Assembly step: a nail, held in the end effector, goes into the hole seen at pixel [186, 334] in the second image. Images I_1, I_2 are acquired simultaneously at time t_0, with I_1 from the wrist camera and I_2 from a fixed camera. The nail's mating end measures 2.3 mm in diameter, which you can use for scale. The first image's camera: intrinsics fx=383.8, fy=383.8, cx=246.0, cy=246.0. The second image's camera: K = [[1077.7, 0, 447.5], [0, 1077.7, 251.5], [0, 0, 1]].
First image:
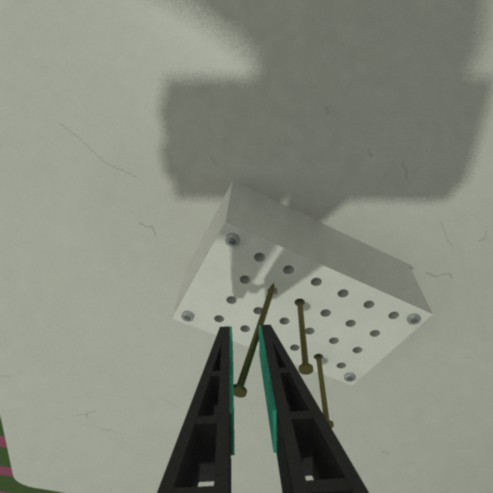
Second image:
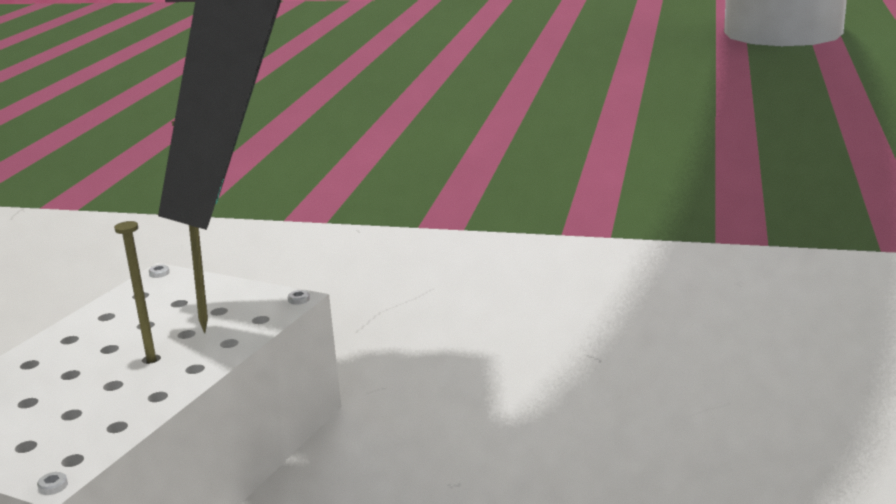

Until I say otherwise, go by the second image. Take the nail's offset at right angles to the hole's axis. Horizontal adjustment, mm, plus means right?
-4.2 mm

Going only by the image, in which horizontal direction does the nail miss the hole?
Rightward

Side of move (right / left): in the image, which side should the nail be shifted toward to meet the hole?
Left

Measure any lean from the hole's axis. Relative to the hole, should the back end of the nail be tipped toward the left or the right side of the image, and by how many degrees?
Toward the left side, 3 degrees

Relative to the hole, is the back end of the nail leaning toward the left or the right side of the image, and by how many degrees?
Toward the right side, 3 degrees

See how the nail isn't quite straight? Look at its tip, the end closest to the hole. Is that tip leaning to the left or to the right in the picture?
Left

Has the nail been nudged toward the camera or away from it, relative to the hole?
Toward it

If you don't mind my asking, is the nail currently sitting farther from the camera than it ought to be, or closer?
closer

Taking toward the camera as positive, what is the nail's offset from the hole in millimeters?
1.5 mm

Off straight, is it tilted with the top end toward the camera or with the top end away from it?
Top away

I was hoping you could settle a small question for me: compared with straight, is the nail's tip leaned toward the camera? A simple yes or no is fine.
Yes
